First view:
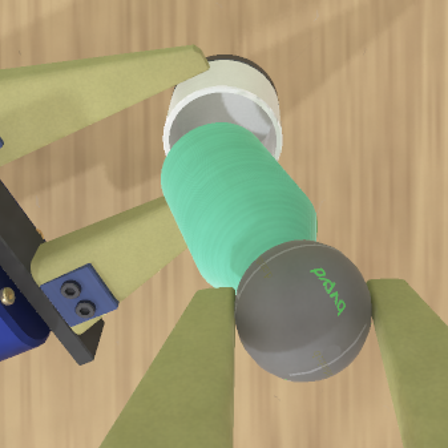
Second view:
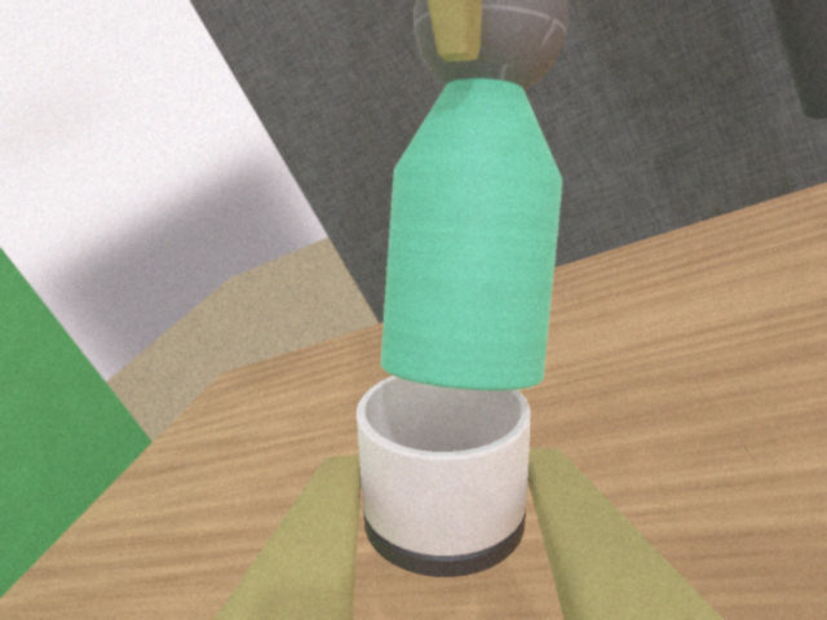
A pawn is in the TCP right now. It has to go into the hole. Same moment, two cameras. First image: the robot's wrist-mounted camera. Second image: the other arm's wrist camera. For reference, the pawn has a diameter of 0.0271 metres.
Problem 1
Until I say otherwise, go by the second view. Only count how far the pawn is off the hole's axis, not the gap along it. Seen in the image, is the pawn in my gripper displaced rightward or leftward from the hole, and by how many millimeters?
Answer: Rightward, 3.2 mm
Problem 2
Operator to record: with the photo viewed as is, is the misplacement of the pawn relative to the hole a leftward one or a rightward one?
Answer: Rightward
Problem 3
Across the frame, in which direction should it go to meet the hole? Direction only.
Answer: left
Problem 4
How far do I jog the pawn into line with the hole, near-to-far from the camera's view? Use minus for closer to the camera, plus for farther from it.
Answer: +3.3 mm
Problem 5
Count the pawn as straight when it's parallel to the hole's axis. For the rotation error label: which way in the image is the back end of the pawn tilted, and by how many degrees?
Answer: Right, 4.8°
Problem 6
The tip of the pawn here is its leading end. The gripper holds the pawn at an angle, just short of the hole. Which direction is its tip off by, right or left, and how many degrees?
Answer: Left, 4.8 degrees
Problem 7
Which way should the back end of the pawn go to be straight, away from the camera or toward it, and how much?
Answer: Toward the camera, 17.6 degrees.
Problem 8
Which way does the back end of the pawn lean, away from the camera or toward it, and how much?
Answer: Away from the camera, 17.6 degrees.
